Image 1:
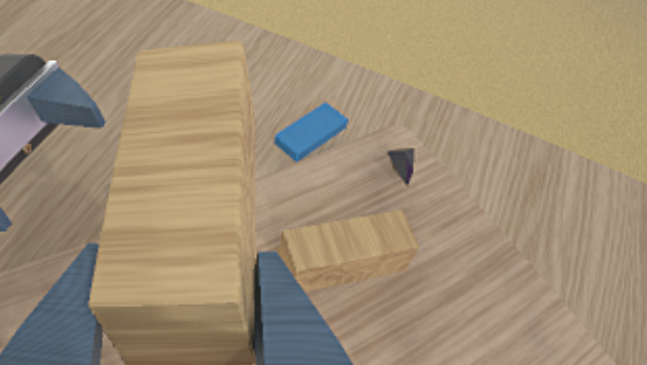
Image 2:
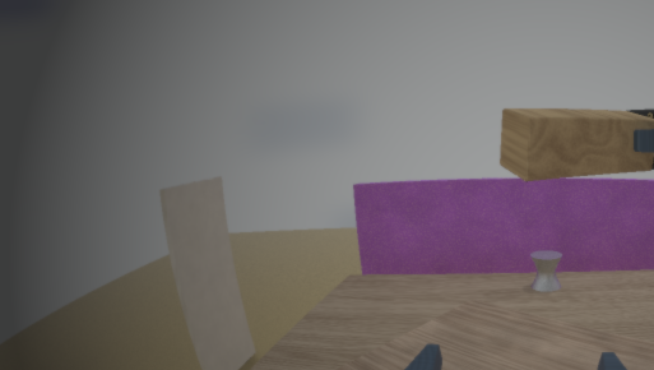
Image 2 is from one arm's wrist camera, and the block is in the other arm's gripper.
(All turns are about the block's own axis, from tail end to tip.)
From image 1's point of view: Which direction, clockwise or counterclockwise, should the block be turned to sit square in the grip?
Clockwise
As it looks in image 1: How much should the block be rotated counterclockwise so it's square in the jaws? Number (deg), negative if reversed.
-13
